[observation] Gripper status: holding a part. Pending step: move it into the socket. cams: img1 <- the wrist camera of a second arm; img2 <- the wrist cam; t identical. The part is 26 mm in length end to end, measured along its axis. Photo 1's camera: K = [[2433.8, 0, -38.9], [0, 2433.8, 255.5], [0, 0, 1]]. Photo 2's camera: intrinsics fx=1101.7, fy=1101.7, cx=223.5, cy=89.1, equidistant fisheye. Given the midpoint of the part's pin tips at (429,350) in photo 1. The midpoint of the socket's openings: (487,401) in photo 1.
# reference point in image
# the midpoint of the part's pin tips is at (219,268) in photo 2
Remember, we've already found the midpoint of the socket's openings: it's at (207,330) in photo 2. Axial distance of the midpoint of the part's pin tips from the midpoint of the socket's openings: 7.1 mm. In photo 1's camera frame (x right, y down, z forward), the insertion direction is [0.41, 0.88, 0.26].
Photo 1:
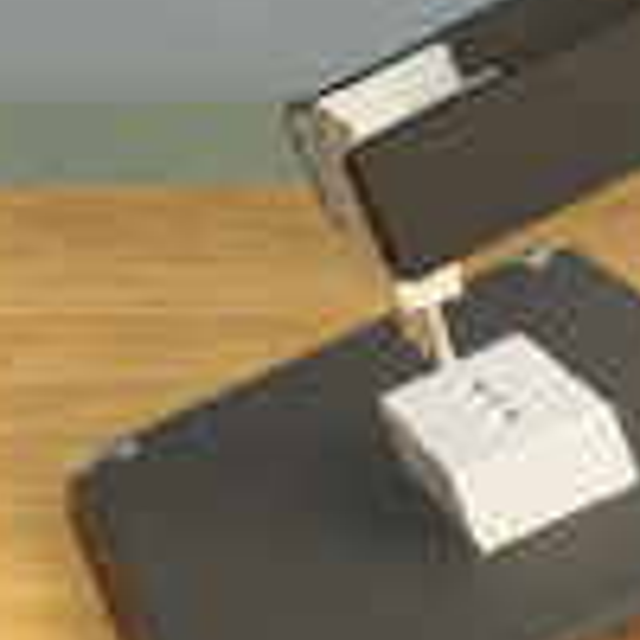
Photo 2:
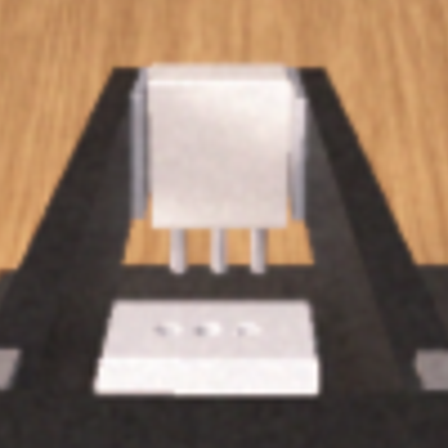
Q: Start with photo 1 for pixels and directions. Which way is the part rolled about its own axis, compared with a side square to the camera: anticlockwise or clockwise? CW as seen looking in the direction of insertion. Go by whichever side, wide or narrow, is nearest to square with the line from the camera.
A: Anticlockwise
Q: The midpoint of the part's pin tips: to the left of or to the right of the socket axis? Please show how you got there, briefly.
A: Tip at (429,350), socket at (487,401)
Gap along the axis ≈ 7.1 mm
Pushed straight in, it lands at (454,411)
Its miss has a component of 34.0 px to the left
Scale that way ≈ 10.01 px/mm
Offset = 34.0 / 10.01 = 3.4 mm
Answer: Left
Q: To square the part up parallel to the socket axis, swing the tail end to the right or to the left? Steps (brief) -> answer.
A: Tip at (429,350)
20 mm back along its center line: (377,166)
If it were straight, that would be at (356,175)
The difference has a component of 22.9 px to the right
At about 10.27 px/mm, that's 22.9 / 10.27 = 2.2 mm
Its tail end leans asin(2.2 / 20) = 6° that way, so its tip points to the left
Answer: Left
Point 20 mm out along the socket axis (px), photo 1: (415,227)
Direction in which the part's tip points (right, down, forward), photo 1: [0.30, 0.92, 0.26]
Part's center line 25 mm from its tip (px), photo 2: (218,84)
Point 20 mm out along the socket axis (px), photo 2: (207,181)
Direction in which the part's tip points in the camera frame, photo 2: [0.00, 0.93, 0.36]
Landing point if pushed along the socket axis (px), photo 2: (219,318)
